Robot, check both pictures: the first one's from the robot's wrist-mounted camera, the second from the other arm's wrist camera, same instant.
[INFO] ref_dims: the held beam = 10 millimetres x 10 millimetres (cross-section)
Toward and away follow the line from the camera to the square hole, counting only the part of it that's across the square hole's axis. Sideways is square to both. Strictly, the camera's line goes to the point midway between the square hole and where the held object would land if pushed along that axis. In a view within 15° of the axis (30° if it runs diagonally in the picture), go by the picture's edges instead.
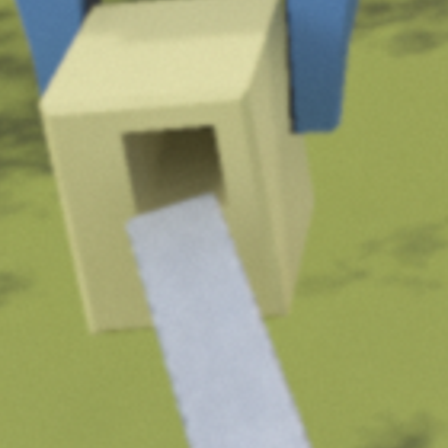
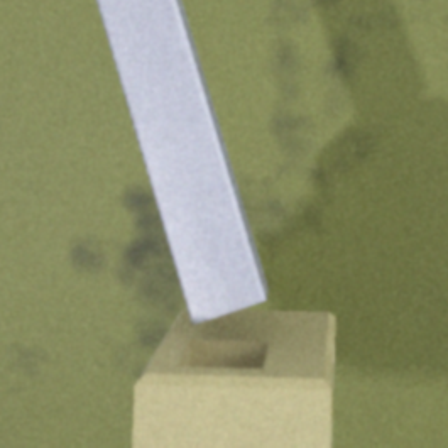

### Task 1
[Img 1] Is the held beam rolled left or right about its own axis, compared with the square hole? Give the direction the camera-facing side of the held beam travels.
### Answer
Left

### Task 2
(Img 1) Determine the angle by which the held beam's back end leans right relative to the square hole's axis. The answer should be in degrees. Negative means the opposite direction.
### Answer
18

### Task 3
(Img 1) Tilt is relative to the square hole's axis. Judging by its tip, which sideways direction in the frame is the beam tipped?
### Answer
Left
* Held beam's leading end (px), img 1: (181, 243)
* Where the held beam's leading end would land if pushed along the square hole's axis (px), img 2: (230, 336)

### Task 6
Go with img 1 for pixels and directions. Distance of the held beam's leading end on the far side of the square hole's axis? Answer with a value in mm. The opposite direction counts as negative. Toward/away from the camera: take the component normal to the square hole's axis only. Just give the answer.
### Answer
6.2
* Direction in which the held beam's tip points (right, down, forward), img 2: [0.30, 0.95, -0.06]
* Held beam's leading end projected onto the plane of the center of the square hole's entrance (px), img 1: (187, 224)
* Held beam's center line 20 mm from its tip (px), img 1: (214, 342)
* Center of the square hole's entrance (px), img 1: (175, 169)
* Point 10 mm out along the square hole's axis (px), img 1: (158, 215)
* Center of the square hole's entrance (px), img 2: (225, 353)
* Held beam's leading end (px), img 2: (231, 304)
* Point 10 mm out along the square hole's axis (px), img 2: (227, 273)
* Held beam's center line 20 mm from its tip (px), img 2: (188, 159)

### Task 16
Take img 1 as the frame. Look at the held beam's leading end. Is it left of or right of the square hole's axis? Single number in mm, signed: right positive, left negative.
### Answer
3.3

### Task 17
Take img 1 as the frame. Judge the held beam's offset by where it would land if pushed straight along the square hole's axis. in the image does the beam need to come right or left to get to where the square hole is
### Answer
left

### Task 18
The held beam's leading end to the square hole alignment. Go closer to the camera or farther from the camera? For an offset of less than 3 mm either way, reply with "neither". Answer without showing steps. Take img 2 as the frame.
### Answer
Closer

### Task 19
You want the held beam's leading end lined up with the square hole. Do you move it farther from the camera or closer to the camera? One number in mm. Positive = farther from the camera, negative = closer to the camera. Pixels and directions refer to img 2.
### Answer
-7.0
